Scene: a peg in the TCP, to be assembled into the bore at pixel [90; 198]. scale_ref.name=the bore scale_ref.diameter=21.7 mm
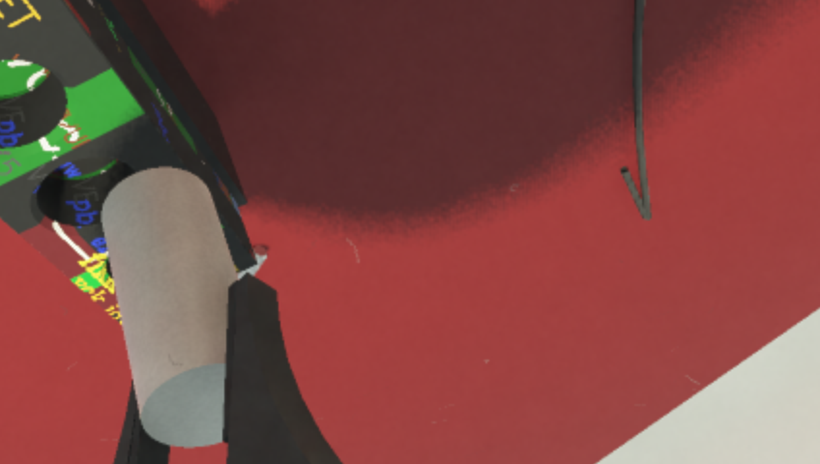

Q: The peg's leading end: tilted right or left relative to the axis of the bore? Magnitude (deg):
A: 1° right
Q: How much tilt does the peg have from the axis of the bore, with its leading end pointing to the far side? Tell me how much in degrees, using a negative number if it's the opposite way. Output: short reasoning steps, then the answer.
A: If it were straight, the peg would be seen about 52° from end-on
It's seen about 43° from end-on
Its tail end leans 52 - 43 = 9° to the near side, so its leading end points to the far side
So: +9
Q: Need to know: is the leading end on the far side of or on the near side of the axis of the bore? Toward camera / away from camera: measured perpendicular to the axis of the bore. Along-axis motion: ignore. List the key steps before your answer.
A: Leading end at (157, 211), bore at (90, 198)
Gap along the axis ≈ 17.8 mm
Pushed straight in, it lands at (137, 142)
Its miss has a component of 42.4 px to the near side
Scale that way ≈ 3.26 px/mm
Offset = 42.4 / 3.26 = 13.0 mm
So: Near side
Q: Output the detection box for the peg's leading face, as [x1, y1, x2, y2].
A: [101, 167, 211, 251]
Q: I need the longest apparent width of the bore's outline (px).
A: 105
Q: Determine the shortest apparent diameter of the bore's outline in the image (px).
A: 67
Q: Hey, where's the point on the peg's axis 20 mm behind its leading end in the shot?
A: (177, 288)
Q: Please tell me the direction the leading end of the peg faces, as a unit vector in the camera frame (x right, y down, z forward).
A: [-0.22, -0.69, 0.69]
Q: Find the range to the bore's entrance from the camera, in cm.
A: 19.2 cm
